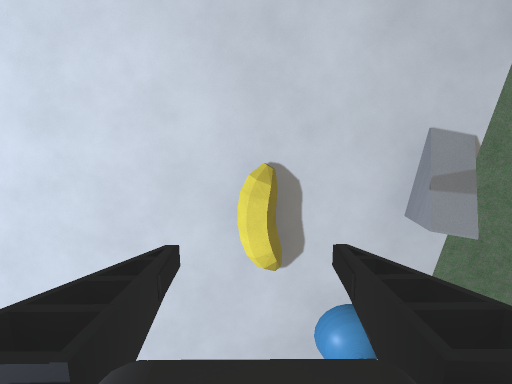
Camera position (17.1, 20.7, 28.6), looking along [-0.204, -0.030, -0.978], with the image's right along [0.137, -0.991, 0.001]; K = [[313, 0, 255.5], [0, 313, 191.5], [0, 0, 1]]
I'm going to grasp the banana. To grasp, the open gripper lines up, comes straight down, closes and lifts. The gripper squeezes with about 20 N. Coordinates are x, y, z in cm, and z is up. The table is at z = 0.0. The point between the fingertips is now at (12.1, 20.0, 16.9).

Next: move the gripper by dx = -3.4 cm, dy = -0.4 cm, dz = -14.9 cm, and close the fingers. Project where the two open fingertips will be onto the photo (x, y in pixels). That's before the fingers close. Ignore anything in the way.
(220, 223) and (289, 223)

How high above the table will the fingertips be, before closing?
2.0 cm

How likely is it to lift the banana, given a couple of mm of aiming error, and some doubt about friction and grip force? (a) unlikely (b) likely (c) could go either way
c
